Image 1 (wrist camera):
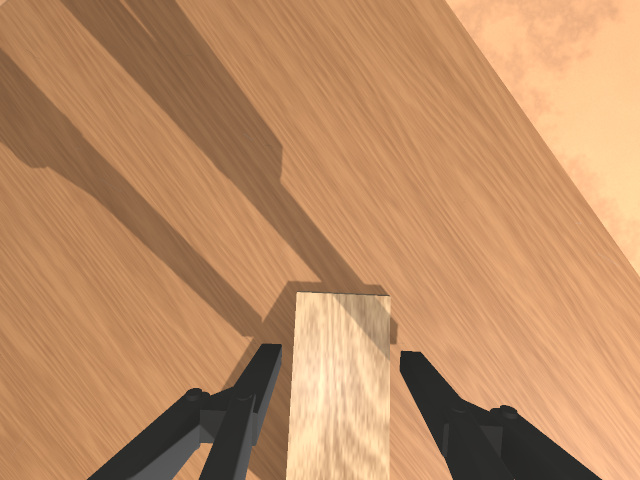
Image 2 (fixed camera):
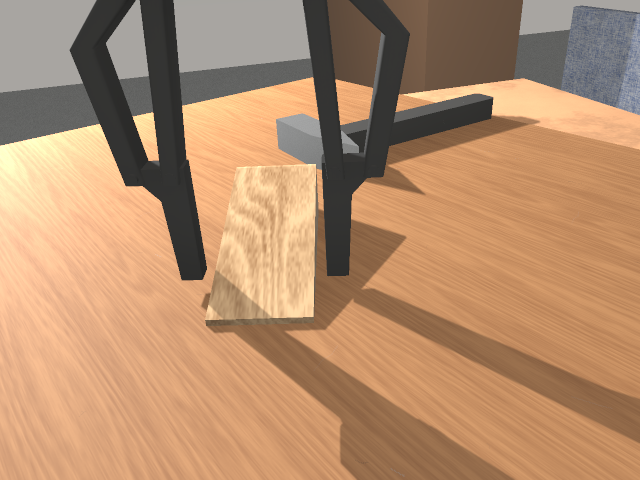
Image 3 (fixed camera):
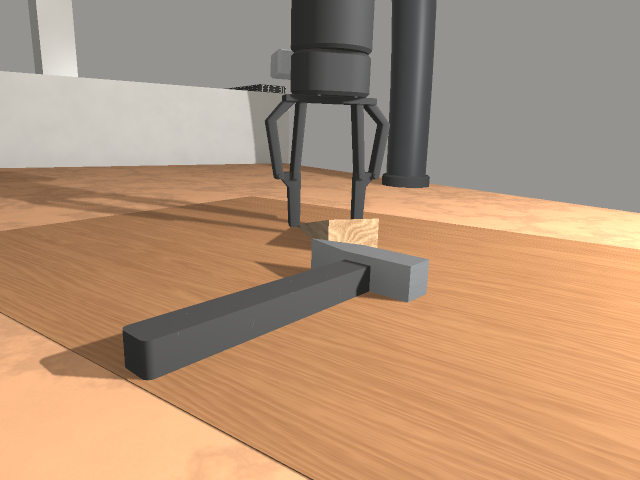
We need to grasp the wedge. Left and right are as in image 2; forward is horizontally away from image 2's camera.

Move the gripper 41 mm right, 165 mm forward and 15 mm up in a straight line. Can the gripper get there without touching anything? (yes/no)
no
